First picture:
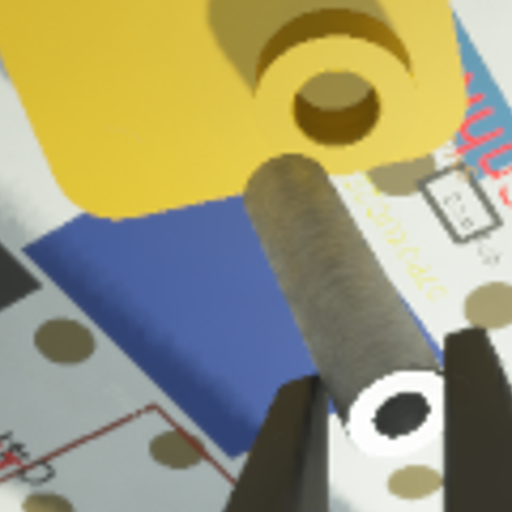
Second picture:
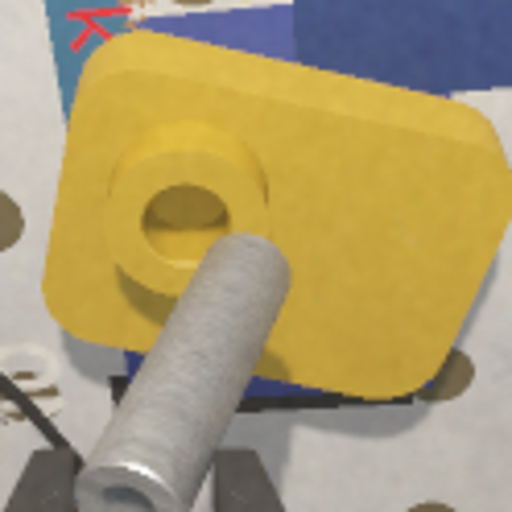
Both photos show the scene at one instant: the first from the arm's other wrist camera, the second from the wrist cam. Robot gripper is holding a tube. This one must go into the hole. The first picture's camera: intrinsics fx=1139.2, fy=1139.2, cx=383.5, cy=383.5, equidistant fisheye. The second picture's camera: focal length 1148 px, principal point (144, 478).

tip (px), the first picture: (287, 193)
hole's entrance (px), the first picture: (335, 108)
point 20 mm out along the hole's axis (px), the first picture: (340, 172)
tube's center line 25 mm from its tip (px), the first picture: (328, 272)
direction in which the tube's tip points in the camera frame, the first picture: [-0.31, -0.61, 0.73]
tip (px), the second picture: (246, 274)
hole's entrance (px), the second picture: (186, 226)
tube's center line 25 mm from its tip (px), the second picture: (202, 360)
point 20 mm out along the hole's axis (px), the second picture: (182, 289)
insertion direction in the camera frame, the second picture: [0.06, -0.67, 0.74]
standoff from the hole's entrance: 17.5 mm
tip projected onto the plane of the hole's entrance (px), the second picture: (245, 219)
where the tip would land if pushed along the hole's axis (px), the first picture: (287, 137)
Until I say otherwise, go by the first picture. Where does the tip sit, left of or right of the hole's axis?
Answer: left
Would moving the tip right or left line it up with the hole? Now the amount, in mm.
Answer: 8.8 mm right
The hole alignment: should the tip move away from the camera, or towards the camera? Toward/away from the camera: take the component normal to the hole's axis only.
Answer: towards
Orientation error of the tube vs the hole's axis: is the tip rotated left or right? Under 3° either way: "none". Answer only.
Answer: left
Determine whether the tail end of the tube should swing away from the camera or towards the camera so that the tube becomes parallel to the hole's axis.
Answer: away
